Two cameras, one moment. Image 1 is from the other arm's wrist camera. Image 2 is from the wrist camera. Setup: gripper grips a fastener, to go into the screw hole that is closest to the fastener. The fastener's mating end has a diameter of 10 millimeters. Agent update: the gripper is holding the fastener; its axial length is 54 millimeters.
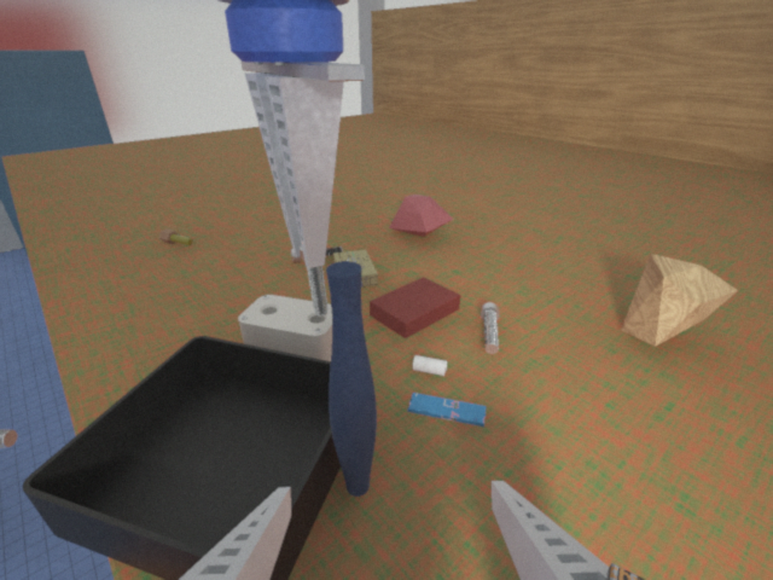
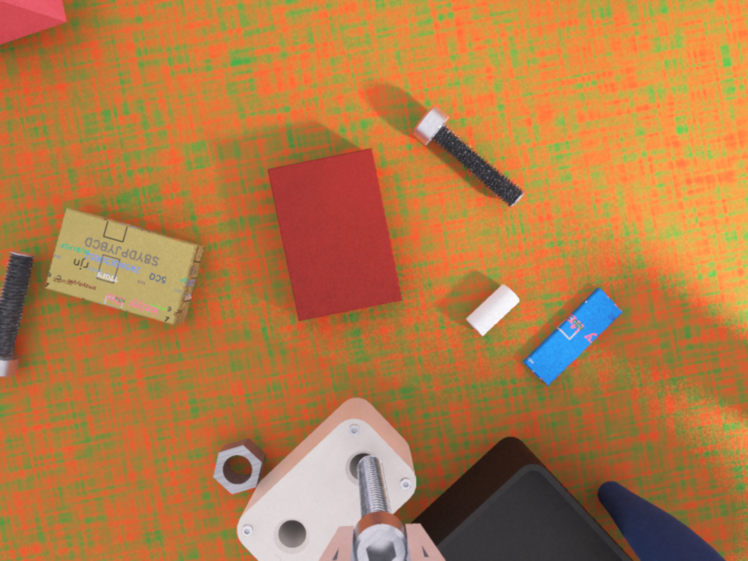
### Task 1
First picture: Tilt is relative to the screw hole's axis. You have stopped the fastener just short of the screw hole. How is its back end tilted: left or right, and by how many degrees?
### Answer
Left, 2°

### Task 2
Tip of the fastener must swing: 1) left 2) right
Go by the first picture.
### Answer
1

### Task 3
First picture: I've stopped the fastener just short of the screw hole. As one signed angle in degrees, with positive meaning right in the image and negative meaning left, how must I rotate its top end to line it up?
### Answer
2°

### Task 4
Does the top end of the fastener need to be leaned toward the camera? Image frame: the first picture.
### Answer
No

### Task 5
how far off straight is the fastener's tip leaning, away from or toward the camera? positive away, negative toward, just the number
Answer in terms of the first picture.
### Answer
+5°

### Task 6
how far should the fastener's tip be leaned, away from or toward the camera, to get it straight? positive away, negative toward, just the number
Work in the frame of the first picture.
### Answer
-5°

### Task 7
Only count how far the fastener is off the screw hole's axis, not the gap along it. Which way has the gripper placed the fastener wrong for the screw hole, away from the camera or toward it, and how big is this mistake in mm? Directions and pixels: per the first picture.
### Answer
Toward the camera, 1.6 mm.

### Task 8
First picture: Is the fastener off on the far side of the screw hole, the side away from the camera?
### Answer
No

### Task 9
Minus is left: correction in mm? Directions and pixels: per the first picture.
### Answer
-3.3 mm

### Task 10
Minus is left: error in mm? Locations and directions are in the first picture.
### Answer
3.3 mm

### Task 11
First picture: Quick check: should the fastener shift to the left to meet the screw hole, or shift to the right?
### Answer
It should shift to the left.
